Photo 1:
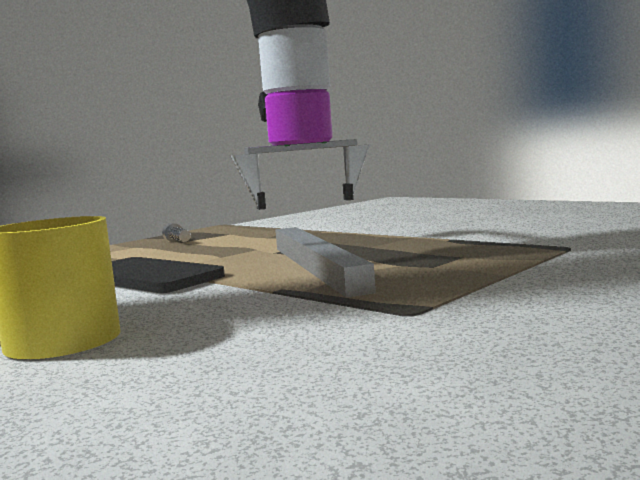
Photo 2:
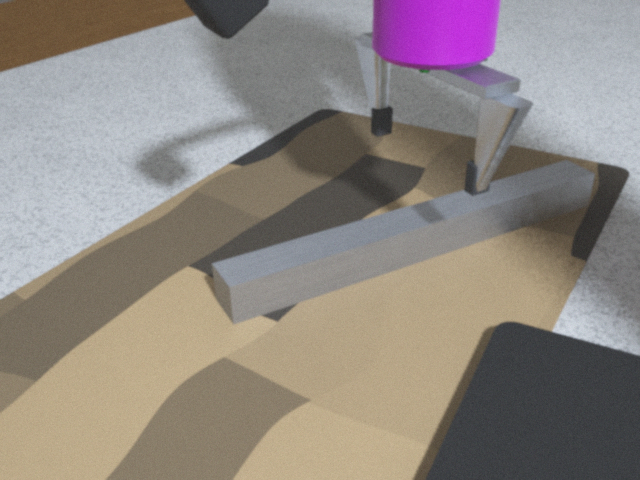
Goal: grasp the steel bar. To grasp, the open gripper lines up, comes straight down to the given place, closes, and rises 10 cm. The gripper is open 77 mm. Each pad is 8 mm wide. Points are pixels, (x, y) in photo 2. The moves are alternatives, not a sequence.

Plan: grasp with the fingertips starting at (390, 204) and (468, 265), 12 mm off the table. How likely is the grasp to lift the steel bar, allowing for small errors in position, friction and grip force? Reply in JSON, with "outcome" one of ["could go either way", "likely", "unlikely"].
{"outcome": "likely"}

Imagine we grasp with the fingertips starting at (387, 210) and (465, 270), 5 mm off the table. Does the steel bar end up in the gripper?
Yes.

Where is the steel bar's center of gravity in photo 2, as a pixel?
(422, 231)

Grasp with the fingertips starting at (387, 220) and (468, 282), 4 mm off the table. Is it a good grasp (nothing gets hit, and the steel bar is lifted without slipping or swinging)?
Yes.

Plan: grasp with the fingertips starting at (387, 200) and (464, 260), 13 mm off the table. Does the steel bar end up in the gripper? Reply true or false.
true

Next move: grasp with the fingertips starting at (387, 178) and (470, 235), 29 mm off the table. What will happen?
The fingers miss it, and close on air.

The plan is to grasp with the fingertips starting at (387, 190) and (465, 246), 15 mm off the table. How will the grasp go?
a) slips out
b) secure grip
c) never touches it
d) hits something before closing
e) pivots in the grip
b

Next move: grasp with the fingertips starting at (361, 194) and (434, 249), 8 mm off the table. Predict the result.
It's held firmly, and lifts cleanly.
